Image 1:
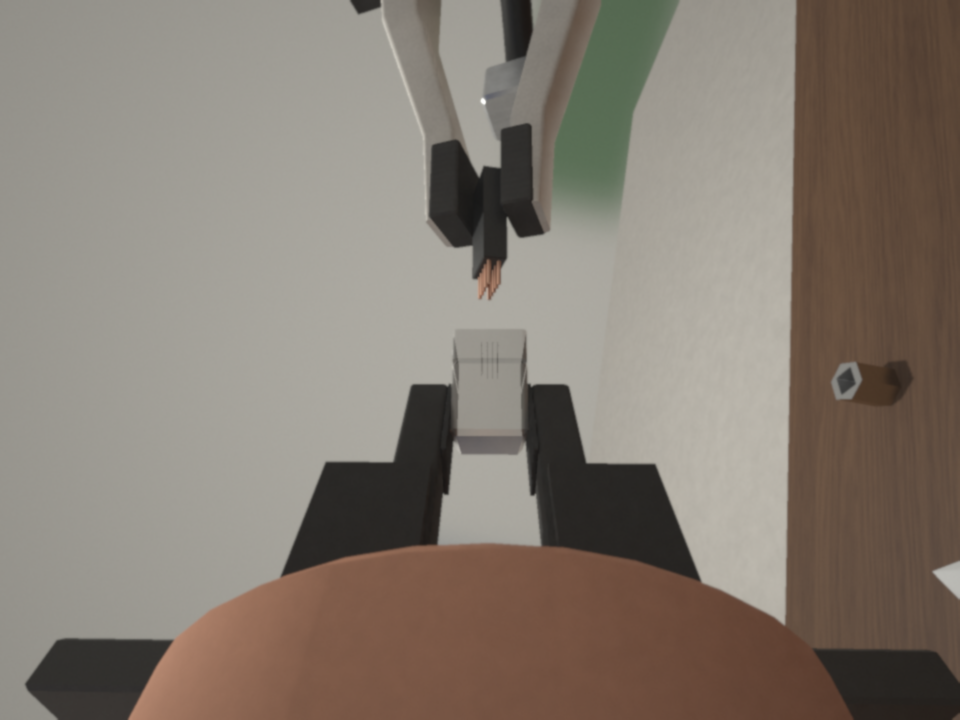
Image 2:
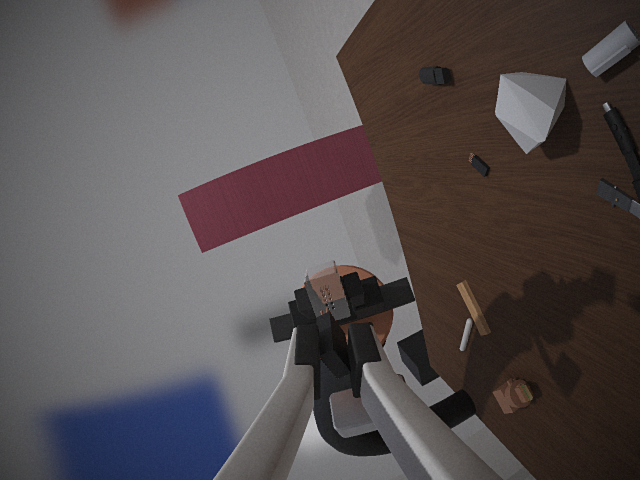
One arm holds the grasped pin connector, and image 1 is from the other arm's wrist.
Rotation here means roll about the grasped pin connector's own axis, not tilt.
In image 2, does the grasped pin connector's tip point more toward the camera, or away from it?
Away

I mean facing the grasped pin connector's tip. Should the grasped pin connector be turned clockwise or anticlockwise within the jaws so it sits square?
Anticlockwise
